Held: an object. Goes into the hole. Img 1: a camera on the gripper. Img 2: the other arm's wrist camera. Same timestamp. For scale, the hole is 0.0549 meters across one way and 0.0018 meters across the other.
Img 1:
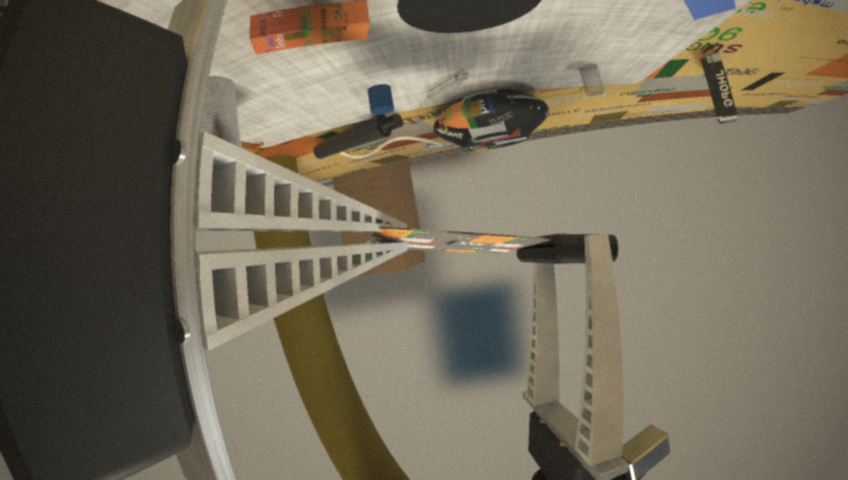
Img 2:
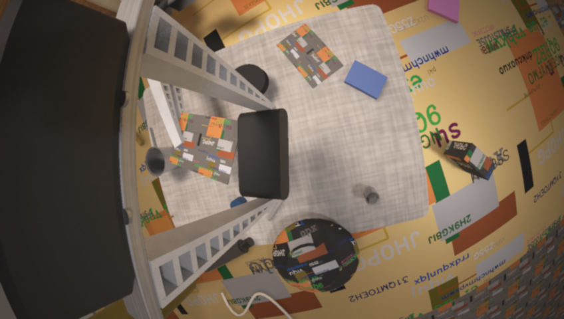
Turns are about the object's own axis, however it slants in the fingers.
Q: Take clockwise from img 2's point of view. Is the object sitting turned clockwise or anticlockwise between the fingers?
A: Clockwise
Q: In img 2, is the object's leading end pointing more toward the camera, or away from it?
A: Toward
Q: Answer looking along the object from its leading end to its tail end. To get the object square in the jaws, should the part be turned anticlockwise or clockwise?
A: Anticlockwise
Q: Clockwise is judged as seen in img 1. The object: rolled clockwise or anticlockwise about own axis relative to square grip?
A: Anticlockwise
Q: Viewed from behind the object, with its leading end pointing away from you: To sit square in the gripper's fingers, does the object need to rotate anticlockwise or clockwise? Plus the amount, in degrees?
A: Clockwise, 9.5°
